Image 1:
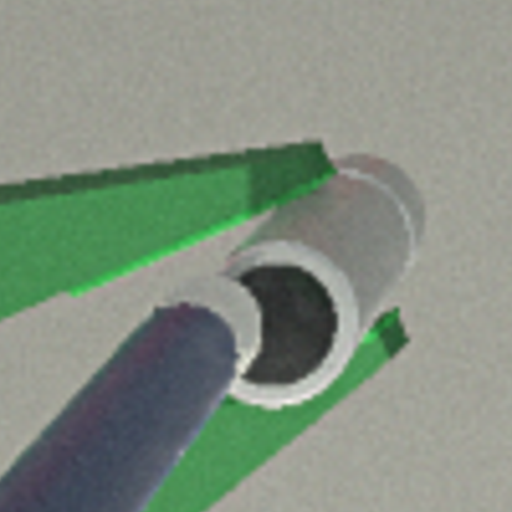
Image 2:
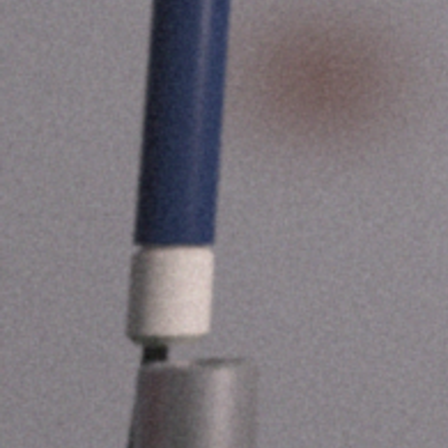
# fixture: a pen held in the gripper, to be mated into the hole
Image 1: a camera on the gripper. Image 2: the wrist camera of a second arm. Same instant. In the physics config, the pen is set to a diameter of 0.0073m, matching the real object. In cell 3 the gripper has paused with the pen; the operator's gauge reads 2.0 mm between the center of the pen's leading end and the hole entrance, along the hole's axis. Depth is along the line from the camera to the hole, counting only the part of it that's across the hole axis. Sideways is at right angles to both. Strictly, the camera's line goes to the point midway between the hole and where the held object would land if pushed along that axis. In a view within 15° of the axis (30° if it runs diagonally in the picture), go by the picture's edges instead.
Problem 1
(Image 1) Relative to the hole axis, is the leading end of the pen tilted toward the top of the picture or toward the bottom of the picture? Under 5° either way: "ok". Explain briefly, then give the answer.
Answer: Leading end at (209, 326)
30 mm back along its center line: (108, 451)
If it were straight, that would be at (102, 446)
The difference has a component of 4.8 px toward the bottom of the picture
At about 17.6 px/mm, that's 4.8 / 17.6 = 0.3 mm
Its tail end leans asin(0.3 / 30) = 1° that way, so its leading end points toward the top of the picture
Final answer: ok

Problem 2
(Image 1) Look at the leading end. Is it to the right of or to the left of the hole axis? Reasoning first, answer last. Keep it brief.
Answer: Leading end at (209, 326), hole at (275, 325)
Gap along the axis ≈ 2.0 mm
Pushed straight in, it lands at (215, 319)
Its miss has a component of 59.8 px to the left
Scale that way ≈ 14.83 px/mm
Offset = 59.8 / 14.83 = 4.0 mm
Final answer: left

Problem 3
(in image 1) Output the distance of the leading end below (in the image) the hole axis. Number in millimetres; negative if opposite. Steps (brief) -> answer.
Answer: Leading end at (209, 326), hole at (275, 325)
Gap along the axis ≈ 2.0 mm
Pushed straight in, it lands at (215, 319)
Its miss has a component of 6.7 px toward the top of the picture
Scale that way ≈ 14.88 px/mm
Offset = 6.7 / 14.88 = 0.5 mm
Final answer: -0.5

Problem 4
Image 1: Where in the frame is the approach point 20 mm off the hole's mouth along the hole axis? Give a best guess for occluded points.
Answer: (215, 399)

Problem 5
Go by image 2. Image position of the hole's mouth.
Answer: (199, 362)

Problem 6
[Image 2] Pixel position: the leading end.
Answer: (166, 344)

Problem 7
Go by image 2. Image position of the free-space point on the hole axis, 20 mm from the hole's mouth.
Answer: (210, 153)

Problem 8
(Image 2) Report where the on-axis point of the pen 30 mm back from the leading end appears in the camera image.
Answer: (189, 30)

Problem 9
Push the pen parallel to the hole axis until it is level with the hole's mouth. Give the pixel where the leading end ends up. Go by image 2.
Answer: (165, 366)
